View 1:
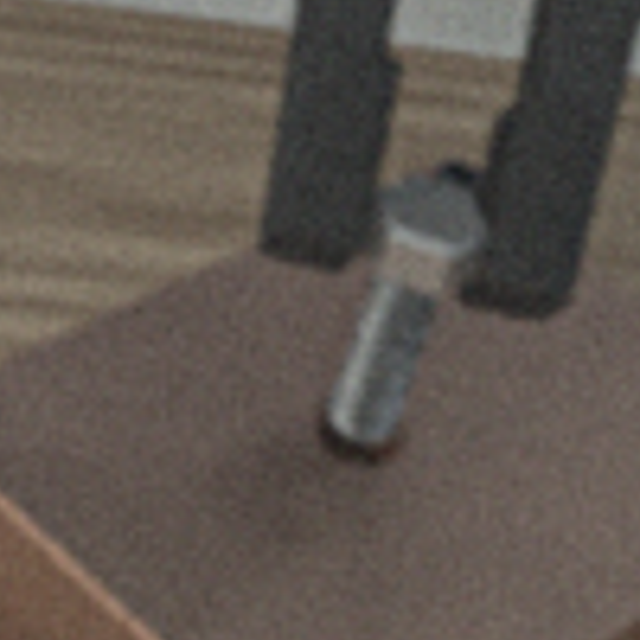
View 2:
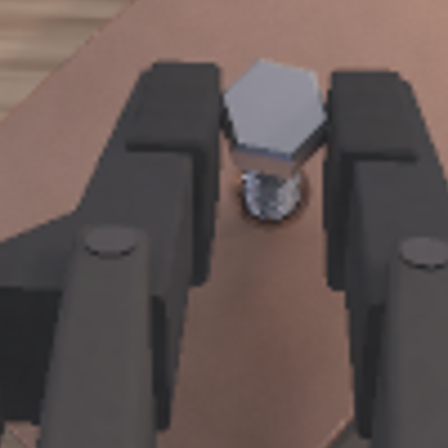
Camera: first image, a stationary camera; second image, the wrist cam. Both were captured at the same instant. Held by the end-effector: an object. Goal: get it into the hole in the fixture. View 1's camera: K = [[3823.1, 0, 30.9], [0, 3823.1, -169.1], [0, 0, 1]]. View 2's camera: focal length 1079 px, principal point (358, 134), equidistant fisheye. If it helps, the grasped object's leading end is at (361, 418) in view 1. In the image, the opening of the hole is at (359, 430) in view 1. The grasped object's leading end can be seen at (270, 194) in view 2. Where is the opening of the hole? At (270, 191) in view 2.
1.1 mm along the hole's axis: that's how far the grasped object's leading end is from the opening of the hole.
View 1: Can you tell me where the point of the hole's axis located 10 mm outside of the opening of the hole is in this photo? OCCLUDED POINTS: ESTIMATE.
(381, 366)

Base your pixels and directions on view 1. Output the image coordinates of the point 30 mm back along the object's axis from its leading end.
(429, 220)

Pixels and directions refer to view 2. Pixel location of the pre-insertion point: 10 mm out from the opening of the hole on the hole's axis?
(271, 167)

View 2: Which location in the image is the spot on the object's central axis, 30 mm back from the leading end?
(274, 112)

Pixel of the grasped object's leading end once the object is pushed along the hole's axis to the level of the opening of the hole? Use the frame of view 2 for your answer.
(270, 196)

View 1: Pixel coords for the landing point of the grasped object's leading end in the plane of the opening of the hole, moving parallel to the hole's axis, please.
(359, 425)
